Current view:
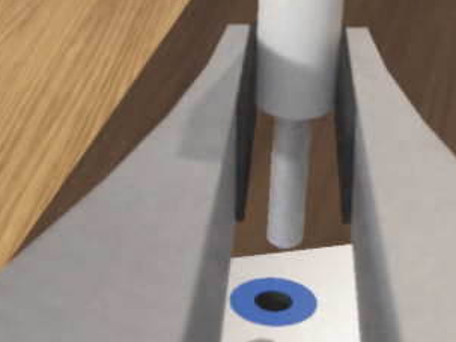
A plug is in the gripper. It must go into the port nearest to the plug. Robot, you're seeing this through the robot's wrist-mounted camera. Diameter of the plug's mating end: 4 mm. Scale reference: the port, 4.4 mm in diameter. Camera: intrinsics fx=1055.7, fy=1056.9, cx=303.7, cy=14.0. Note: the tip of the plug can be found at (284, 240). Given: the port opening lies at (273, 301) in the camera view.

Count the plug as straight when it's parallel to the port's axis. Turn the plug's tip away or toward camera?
toward
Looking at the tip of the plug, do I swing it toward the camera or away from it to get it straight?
Toward
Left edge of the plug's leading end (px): (272, 240)
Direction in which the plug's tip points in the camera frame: [-0.06, 0.91, 0.41]
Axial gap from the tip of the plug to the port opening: 8 mm
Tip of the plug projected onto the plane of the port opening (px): (280, 301)
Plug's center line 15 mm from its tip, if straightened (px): (293, 115)
